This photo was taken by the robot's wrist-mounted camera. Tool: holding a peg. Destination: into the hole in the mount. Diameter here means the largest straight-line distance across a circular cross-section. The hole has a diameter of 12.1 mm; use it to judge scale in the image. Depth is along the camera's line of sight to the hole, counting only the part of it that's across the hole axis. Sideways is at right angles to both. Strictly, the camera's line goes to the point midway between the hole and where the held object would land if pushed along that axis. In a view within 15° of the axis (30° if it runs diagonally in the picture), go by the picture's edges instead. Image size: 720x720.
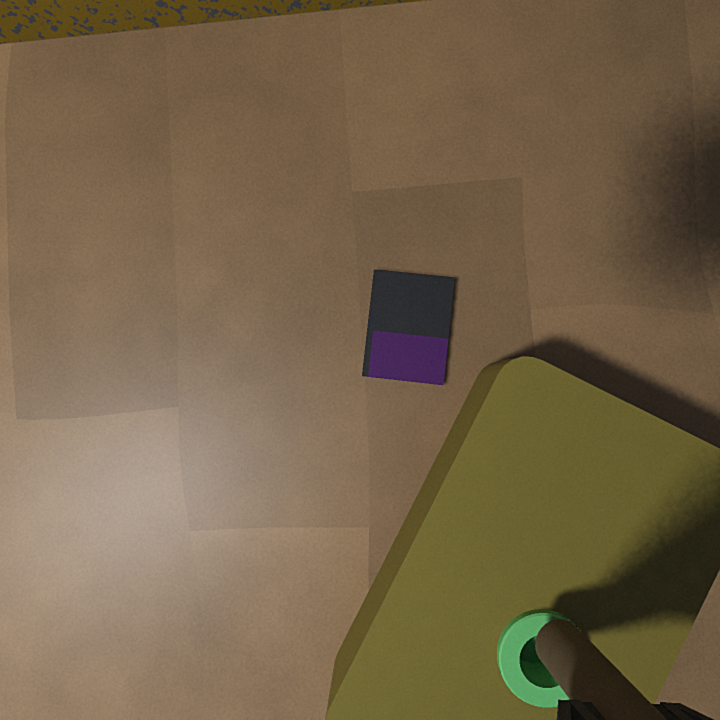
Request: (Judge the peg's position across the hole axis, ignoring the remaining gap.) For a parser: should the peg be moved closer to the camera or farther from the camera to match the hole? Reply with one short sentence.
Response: It should be moved farther from the camera.
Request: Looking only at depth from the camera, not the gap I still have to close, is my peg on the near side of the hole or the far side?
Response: It's on the near side.
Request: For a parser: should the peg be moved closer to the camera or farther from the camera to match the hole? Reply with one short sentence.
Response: It should be moved farther from the camera.
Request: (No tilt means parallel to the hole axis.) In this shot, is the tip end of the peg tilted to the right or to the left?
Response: It's tilted to the left.
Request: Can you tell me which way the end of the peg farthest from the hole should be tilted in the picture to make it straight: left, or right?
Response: Left
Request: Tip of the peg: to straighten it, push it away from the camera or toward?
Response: Away
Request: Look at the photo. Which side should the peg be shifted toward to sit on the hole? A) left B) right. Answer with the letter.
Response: A
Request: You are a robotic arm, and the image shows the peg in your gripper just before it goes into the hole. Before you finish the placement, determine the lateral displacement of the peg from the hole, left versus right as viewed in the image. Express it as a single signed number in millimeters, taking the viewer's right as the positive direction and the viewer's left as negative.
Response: +4.5 mm
